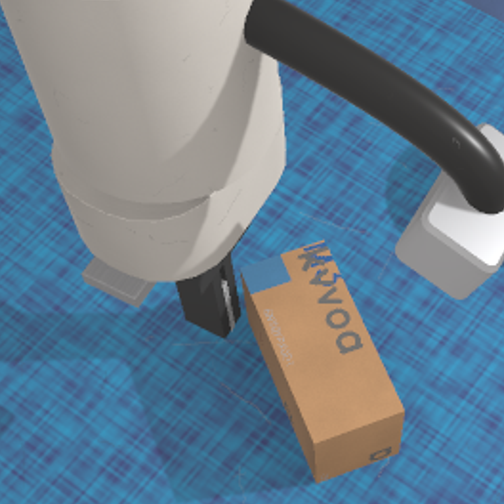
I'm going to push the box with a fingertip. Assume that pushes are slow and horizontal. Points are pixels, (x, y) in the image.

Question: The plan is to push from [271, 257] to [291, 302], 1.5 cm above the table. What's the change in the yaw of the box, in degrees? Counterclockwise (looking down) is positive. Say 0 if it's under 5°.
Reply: 0
